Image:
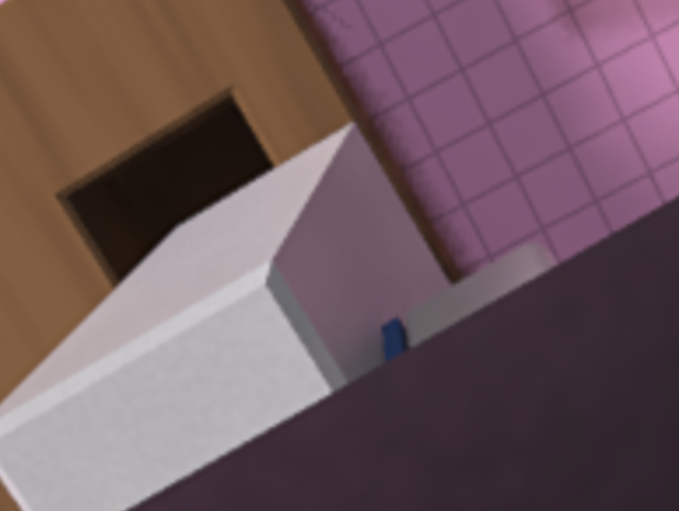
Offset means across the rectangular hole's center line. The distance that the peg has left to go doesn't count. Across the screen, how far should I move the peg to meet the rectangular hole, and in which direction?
17.8 mm to the left

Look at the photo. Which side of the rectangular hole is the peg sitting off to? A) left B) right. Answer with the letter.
B

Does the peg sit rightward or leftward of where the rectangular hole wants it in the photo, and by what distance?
Rightward, 17.8 mm

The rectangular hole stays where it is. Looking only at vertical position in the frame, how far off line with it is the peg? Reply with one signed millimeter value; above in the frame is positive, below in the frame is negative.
-1.8 mm

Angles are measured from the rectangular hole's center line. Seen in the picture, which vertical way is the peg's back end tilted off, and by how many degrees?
Down, 5°

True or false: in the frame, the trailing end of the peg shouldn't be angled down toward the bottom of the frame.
True

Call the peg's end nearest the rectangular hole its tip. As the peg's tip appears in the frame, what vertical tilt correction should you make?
Tip tilted down

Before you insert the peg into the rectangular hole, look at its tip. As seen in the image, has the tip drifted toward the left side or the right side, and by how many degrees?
The right side, 3 degrees

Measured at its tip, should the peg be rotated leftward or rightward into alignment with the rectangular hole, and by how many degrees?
Leftward, 3°

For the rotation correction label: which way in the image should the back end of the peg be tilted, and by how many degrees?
Right, 3°
